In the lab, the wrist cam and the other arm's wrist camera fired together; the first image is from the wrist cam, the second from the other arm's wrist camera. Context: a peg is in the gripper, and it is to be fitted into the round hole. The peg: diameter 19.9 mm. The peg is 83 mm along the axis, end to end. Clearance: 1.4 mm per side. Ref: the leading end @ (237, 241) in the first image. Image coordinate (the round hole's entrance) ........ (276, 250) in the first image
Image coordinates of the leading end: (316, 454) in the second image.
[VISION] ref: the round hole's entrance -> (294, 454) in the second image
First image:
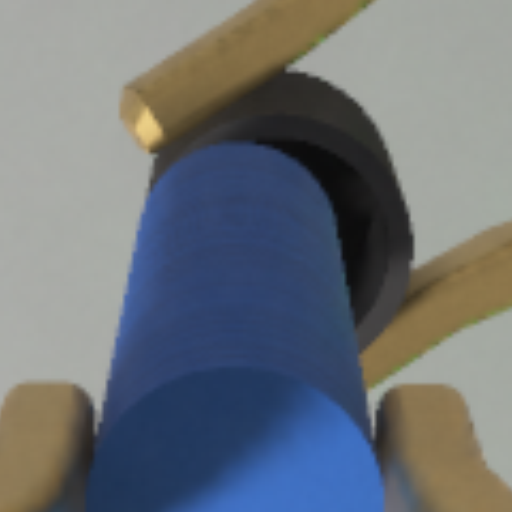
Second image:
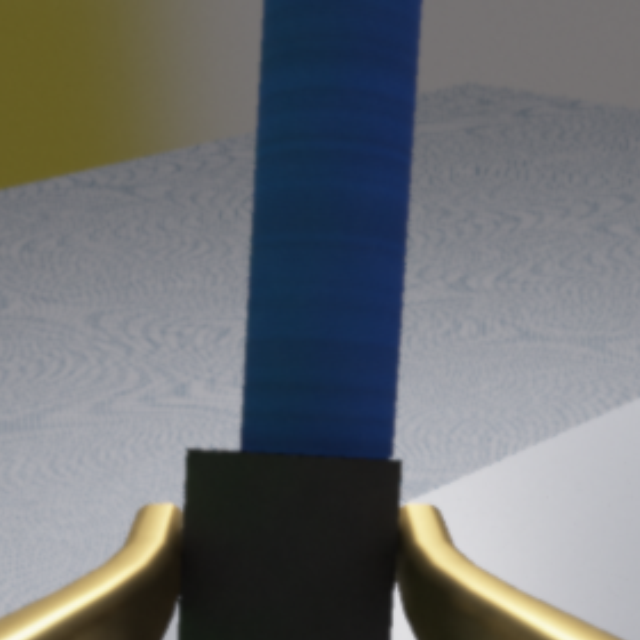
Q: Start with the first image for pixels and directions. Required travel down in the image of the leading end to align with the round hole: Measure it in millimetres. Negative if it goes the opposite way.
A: 1.0

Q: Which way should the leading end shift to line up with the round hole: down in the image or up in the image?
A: Down

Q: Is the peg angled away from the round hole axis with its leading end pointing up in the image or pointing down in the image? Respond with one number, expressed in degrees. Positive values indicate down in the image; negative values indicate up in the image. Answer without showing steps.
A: 0.0
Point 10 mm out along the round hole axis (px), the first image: (278, 273)
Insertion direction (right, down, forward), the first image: [-0.04, -0.30, 0.95]
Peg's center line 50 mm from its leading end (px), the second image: (339, 56)
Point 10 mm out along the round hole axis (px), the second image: (298, 374)
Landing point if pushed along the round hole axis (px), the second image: (316, 455)
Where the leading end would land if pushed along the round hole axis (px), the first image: (237, 241)

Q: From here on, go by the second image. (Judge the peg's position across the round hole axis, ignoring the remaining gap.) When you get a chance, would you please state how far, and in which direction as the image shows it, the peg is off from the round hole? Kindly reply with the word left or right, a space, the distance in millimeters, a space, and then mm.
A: right 2.8 mm
